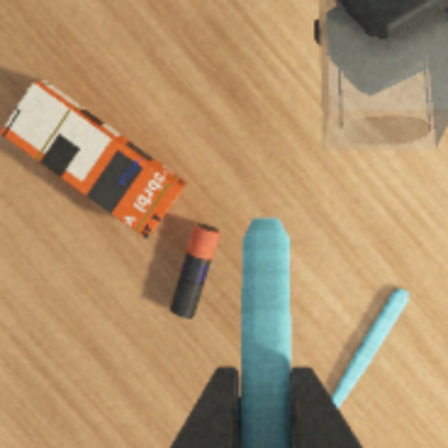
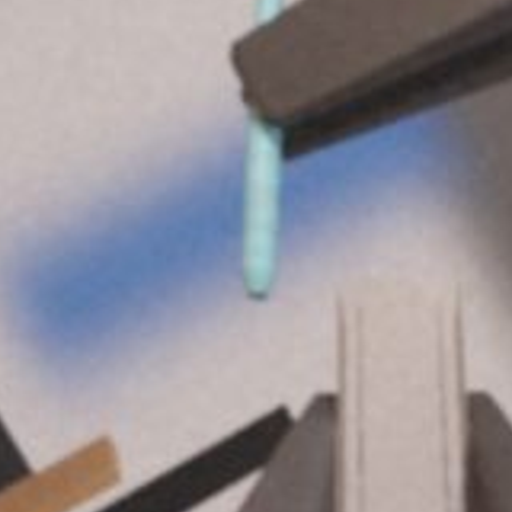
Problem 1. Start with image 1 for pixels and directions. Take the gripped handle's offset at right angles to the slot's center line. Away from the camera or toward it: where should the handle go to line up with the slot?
Toward it

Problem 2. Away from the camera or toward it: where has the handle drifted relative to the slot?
Away from it

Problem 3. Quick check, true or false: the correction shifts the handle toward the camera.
True

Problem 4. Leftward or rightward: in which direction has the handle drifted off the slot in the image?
Leftward

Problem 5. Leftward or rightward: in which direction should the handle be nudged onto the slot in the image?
Rightward
